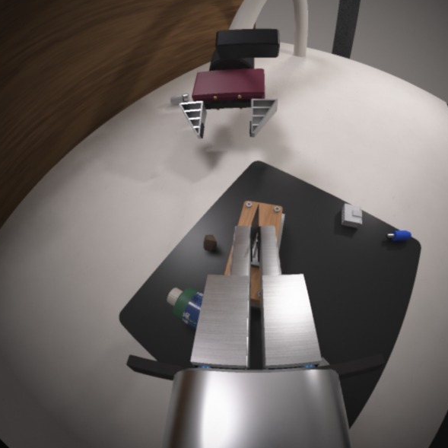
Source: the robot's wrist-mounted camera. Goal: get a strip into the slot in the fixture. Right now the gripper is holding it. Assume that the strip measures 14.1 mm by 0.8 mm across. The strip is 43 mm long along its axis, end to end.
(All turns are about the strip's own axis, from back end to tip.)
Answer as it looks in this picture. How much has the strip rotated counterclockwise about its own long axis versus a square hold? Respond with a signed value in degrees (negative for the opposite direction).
-18
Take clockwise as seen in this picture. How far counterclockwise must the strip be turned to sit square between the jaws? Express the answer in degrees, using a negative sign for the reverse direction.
18
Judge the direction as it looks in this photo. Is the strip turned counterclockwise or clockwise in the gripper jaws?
Clockwise
